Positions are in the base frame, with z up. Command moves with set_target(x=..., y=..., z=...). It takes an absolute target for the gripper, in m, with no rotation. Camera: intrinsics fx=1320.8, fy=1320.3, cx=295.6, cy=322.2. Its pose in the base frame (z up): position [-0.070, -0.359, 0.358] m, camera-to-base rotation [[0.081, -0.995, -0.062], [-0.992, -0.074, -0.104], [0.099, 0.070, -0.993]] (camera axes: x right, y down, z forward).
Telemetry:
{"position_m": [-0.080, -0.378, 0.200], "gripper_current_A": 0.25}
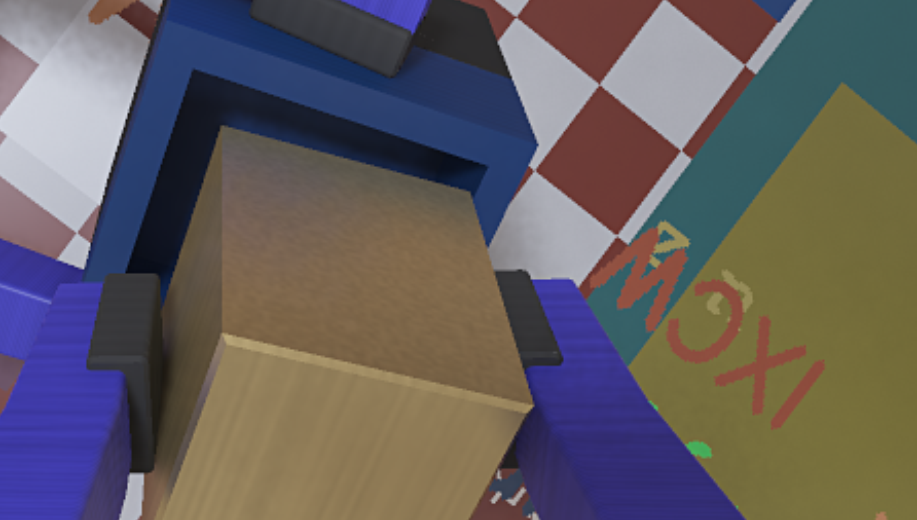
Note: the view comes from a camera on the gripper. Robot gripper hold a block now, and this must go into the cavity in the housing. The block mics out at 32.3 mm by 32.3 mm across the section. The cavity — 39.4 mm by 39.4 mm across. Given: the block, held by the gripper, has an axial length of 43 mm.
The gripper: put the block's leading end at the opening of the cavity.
set_target(x=-0.079, y=-0.376, z=0.196)

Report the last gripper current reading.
0.25 A
